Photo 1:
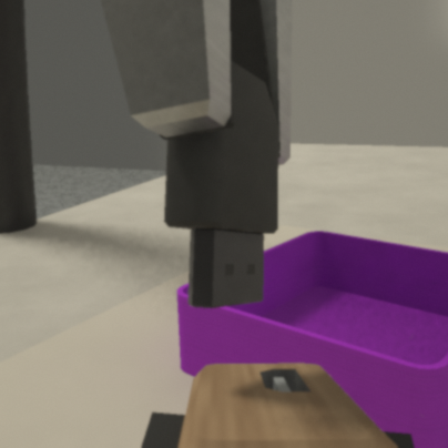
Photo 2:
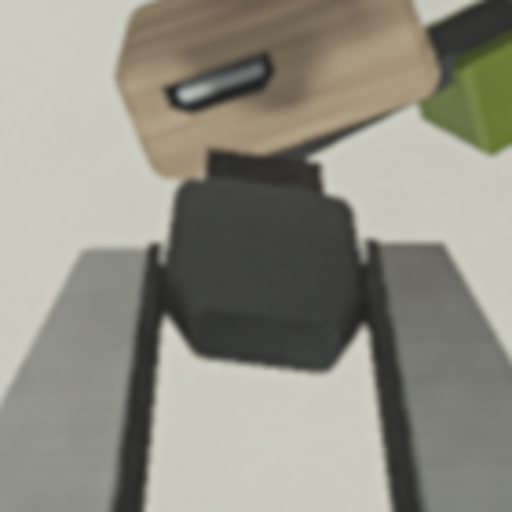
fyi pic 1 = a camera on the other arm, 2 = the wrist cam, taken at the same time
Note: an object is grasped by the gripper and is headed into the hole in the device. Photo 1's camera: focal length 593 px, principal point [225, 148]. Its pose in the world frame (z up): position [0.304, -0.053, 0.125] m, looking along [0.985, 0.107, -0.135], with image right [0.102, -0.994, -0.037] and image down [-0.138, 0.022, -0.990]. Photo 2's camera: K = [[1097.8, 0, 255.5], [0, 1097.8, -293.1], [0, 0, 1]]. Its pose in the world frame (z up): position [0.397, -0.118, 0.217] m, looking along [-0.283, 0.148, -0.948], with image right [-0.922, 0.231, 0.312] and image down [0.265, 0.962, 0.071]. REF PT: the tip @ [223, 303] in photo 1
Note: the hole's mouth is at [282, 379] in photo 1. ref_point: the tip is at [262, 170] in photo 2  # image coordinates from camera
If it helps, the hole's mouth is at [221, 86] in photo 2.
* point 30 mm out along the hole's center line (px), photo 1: [277, 145]
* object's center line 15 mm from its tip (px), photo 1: [226, 183]
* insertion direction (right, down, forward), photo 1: [0.00, 0.98, -0.18]
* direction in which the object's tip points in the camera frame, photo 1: [-0.02, 0.98, -0.18]
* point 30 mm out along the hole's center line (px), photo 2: [213, 231]
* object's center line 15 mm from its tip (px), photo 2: [263, 246]
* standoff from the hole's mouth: 9.4 mm
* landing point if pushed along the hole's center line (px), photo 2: [261, 129]
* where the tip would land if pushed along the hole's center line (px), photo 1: [223, 384]

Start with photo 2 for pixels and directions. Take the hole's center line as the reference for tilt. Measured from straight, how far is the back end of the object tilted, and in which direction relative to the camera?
2°, toward the camera

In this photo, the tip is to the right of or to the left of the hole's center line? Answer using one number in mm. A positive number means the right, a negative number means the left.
+5.3

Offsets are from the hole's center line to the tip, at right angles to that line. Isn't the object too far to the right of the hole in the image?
Yes

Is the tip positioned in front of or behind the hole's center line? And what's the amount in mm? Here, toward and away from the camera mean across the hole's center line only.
5.9 mm behind

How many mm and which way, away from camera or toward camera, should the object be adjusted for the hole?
5.9 mm toward the camera.

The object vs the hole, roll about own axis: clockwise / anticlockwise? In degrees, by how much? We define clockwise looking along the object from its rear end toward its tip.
28 degrees clockwise

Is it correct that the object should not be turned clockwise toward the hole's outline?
Yes

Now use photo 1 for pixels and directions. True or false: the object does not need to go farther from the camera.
False

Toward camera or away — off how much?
3.2 mm toward the camera.

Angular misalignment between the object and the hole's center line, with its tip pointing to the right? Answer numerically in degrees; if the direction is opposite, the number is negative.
-2
